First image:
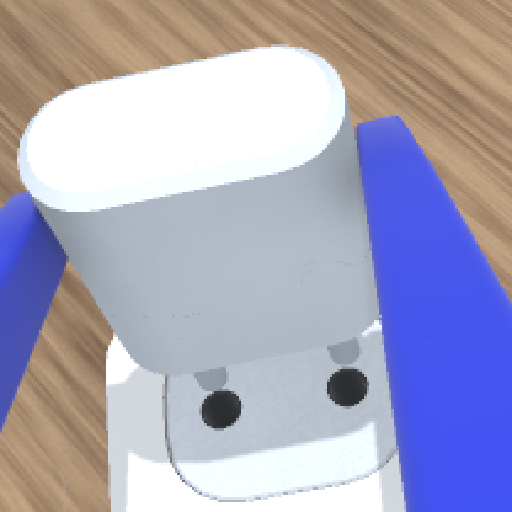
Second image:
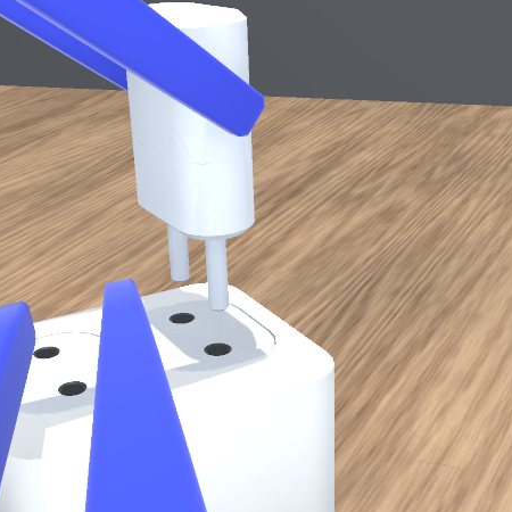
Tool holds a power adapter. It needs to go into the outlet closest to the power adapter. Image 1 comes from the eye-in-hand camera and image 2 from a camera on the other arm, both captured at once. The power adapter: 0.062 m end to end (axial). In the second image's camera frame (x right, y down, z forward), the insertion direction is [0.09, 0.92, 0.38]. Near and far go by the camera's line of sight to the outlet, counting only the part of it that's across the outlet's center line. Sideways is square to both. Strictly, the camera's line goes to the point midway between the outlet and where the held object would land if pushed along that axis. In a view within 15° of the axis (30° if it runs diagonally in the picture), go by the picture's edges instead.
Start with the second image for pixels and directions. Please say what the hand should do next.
Shift the power adapter 1 mm left and 1 mm farther from the camera. Then slide it straight in.

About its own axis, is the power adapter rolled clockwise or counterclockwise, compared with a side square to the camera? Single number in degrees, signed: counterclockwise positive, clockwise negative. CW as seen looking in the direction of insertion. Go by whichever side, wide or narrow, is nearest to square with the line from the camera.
26
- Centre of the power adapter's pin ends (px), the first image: (279, 365)
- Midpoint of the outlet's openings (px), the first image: (284, 398)
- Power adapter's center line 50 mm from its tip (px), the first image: (201, 179)
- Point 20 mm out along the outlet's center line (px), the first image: (258, 338)
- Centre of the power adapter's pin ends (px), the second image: (199, 293)
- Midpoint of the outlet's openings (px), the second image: (199, 333)
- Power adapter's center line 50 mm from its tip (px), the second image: (184, 70)
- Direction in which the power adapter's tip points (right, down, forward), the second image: [0.09, 0.92, 0.38]
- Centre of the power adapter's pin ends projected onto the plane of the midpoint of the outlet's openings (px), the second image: (201, 335)
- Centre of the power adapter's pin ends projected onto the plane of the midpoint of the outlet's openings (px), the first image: (292, 396)
